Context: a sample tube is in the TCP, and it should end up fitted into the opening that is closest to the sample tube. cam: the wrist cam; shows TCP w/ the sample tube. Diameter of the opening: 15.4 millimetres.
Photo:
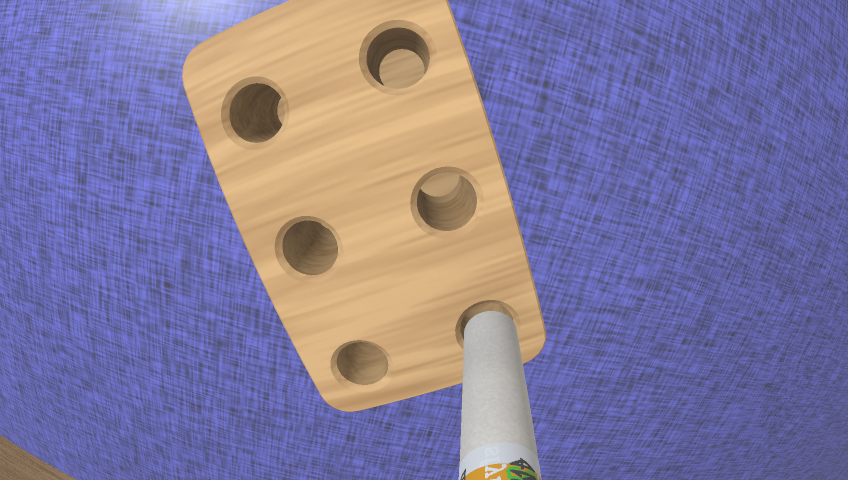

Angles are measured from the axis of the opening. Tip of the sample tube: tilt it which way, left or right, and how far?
7° to the left
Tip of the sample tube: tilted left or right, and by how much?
Right by 7°
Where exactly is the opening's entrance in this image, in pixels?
[488, 329]
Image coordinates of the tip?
[490, 332]
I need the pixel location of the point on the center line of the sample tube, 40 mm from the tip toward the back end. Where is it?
[497, 434]
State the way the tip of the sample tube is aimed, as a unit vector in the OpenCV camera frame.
[0.09, -0.33, 0.94]
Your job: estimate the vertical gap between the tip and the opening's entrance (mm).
3.0 mm
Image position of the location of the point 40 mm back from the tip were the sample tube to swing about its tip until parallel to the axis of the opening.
[521, 429]
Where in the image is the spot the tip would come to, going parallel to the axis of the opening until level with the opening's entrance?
[488, 327]
